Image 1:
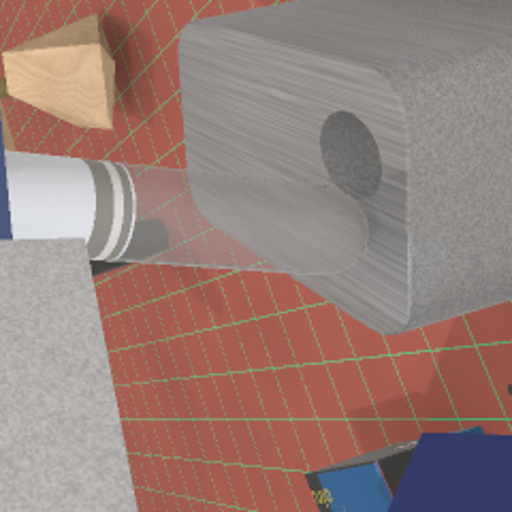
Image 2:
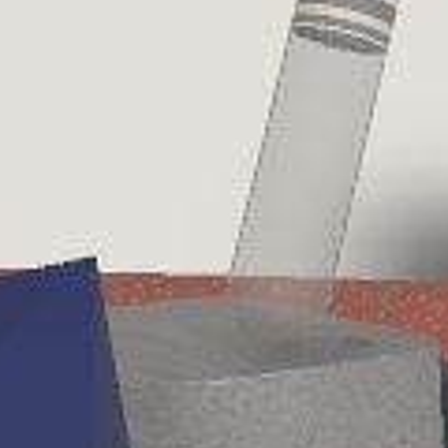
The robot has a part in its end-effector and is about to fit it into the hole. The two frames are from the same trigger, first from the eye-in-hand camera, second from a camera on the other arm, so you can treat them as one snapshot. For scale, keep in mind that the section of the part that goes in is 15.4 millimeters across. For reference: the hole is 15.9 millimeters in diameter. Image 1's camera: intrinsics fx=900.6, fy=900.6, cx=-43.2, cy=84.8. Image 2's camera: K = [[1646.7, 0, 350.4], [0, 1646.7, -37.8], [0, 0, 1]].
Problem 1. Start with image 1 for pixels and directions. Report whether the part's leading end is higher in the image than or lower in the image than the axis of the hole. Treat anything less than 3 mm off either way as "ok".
lower
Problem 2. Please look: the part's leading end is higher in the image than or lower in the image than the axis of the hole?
lower
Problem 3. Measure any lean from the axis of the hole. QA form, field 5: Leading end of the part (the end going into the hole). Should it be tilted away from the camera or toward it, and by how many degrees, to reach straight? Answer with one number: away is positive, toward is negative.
-9°
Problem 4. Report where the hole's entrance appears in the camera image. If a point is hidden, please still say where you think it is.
(349, 155)
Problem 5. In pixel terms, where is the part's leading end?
(355, 232)
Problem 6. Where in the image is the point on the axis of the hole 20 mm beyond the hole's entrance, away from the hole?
(248, 180)
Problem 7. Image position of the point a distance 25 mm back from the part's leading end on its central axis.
(230, 221)
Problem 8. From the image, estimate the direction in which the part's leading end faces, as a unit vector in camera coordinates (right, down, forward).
[0.95, 0.12, 0.29]
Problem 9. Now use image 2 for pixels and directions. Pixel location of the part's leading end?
(265, 342)
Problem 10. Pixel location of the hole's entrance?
(321, 345)
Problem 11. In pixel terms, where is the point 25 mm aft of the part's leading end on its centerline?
(305, 177)
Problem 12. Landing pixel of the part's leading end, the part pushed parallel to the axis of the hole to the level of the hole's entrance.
(266, 359)
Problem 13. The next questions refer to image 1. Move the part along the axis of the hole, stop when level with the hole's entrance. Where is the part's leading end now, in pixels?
(367, 229)
